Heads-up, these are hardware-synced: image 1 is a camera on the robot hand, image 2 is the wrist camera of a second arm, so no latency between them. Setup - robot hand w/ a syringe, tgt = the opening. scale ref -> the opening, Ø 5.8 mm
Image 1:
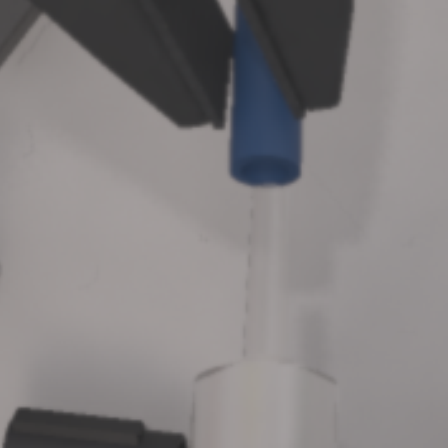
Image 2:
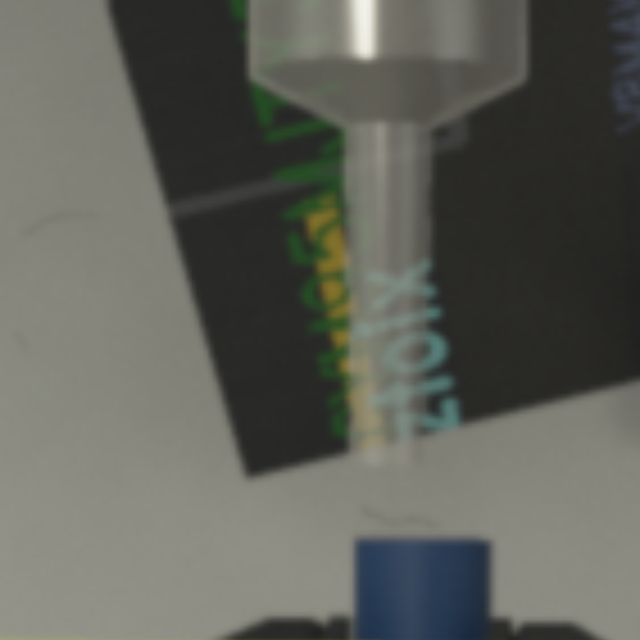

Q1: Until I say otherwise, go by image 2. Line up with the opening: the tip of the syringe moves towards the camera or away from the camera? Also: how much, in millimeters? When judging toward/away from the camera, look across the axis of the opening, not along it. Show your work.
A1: Image 2: tip at (387, 464), opening at (423, 539)
Image 1: tip at (270, 192), opening at (265, 171)
Let g be the gap along the axis, d the offset away from image 2's camera, and s the offset to the right in image 2
s ≈ -2.3 mm
In image 2 it looks 4.6 mm out along the axis: 1.0 g + 0.02 d = 4.6
In image 1 it looks 0.7 mm across the axis (right is positive): 0.39 d - 0.92 s = 0.7
Solving: g = 4.7 mm, d = -3.6 mm
Answer: away, 3.6 mm

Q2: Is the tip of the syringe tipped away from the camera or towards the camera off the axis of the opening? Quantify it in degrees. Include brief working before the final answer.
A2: Tip at (387, 464)
20 mm back along its center line: (387, 133)
If it were straight, that would be at (391, 134)
The difference has a component of 0.2 px towards the camera
At about 2.18 px/mm, that's 0.2 / 2.18 = 0.1 mm
Its rear end leans asin(0.1 / 20) = 0° that way
Answer: 0°
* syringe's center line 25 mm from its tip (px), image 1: (264, 401)
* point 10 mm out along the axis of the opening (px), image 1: (262, 251)
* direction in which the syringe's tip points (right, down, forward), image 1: [0.02, -0.99, 0.16]
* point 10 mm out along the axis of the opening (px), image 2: (425, 379)
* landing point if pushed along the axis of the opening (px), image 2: (386, 539)
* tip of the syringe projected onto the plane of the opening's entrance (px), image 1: (271, 155)
